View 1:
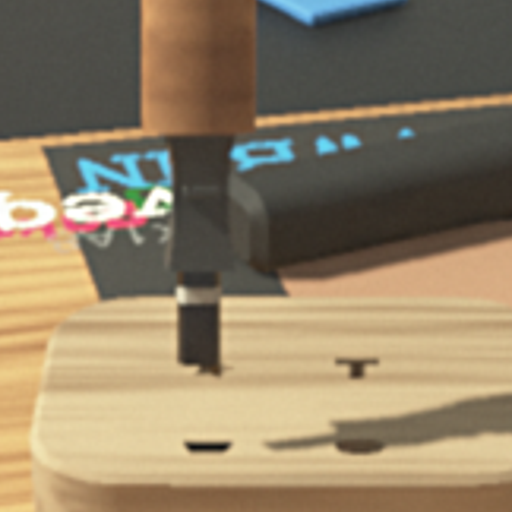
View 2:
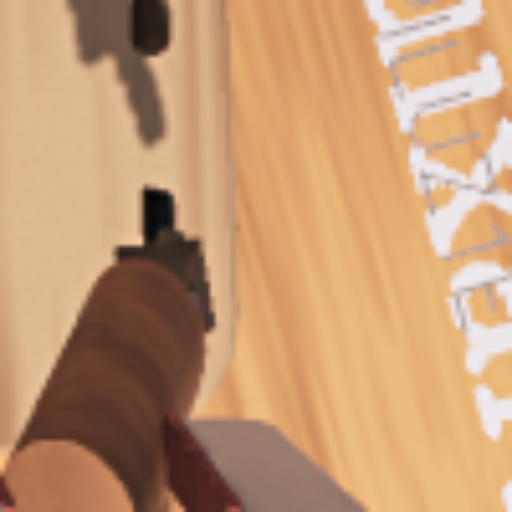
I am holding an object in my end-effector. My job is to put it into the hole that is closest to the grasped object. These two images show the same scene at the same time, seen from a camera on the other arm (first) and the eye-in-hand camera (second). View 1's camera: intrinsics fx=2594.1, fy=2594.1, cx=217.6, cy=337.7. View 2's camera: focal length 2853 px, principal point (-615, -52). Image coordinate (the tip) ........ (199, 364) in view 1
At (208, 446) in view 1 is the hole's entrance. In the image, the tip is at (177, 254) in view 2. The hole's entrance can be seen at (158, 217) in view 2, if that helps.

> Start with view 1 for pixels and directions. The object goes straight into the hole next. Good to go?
Not yet. Swing the object's back end 19 degrees closer to the camera, pivoting on its tip. Turn it 7 degrees clockwise, as seen from its back end. Move the object 0.8 mm right and 0.9 mm closer to the camera. Then guide it straight in.
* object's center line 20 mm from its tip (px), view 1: (199, 189)
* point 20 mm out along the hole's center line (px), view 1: (204, 290)
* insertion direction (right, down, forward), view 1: [0.02, 0.89, 0.45]
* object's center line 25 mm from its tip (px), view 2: (146, 333)
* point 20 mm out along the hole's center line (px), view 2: (217, 272)
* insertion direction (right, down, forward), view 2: [0.03, -0.14, 0.99]
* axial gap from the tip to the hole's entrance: 10.2 mm
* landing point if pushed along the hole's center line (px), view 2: (149, 226)
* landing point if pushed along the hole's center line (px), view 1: (201, 443)
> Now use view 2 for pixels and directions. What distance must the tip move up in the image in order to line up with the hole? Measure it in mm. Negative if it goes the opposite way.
0.9
